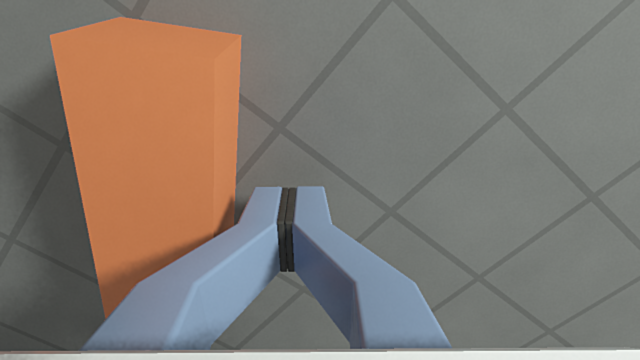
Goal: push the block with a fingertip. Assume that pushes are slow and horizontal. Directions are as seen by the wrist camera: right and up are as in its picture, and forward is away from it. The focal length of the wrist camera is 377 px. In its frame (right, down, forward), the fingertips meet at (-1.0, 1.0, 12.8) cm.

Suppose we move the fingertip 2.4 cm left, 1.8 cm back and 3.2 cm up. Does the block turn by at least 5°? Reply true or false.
true
